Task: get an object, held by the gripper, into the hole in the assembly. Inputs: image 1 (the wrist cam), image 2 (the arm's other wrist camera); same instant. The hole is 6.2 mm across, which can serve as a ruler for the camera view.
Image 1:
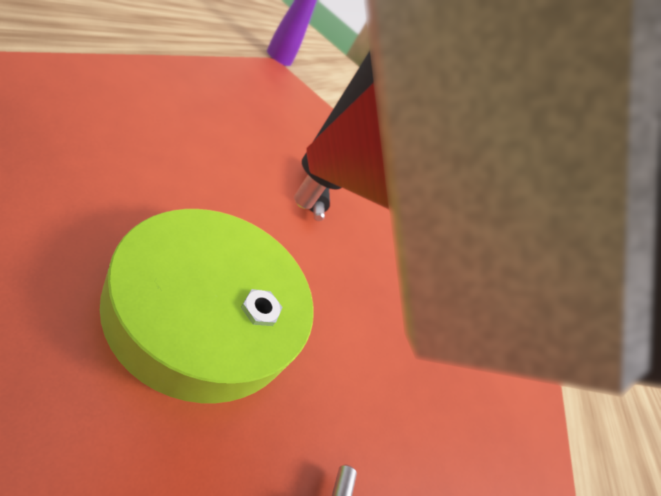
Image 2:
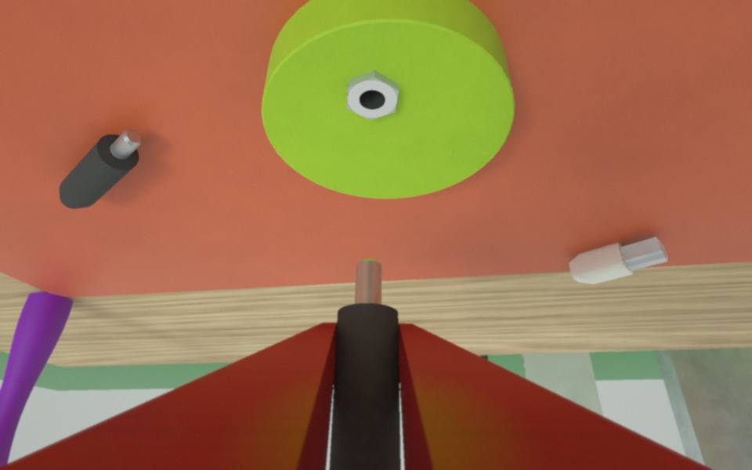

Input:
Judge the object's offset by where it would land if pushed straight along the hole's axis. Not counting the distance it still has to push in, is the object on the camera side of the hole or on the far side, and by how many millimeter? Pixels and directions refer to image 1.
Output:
On the far side, 3.2 mm.

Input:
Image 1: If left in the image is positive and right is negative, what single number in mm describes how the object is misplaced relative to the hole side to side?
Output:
+8.5 mm

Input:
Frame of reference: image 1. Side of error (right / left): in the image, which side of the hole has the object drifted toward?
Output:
Left

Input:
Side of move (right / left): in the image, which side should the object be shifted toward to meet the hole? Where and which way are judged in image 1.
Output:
Right
